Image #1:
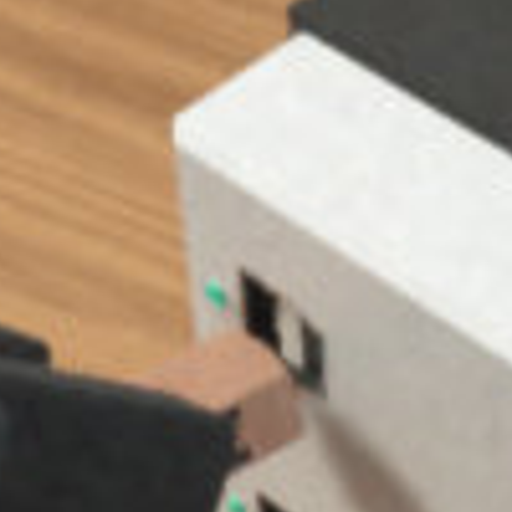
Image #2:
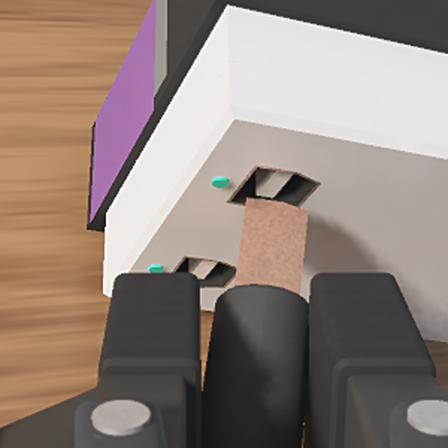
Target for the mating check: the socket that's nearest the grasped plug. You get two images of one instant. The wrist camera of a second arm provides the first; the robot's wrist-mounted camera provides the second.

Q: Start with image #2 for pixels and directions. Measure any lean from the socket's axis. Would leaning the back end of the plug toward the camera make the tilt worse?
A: Yes
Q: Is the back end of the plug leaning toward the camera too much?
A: Yes
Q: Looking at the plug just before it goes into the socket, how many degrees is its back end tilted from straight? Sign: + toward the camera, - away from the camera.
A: +5°
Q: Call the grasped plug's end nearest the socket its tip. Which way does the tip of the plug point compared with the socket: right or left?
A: Right
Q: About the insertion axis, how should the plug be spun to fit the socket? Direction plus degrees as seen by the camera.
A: CW 19°
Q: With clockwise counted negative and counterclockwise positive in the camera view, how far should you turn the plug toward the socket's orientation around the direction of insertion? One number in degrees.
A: -19°
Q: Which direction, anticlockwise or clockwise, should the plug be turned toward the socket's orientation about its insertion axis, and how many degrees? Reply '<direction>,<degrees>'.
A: clockwise,19
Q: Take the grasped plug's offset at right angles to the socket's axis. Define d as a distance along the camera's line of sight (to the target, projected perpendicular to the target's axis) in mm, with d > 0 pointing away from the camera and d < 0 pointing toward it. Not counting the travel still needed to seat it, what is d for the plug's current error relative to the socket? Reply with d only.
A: 2.8
